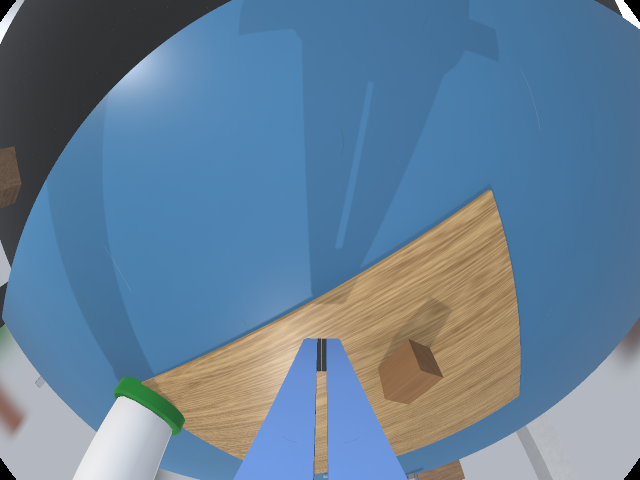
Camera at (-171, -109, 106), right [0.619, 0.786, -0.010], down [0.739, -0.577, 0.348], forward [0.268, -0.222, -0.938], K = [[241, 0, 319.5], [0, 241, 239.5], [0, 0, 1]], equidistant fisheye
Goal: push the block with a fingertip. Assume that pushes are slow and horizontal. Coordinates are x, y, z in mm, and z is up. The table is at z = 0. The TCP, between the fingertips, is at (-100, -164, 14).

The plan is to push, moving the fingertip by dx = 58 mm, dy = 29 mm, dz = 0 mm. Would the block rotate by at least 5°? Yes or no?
Yes
